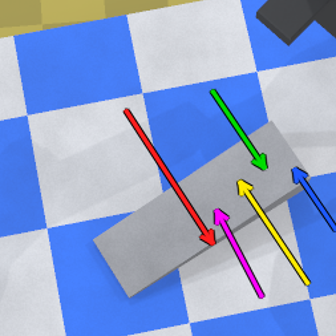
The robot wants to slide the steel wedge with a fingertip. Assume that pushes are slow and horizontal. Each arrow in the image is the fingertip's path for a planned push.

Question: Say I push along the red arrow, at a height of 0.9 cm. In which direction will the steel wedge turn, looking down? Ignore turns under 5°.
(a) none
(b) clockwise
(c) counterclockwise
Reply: c
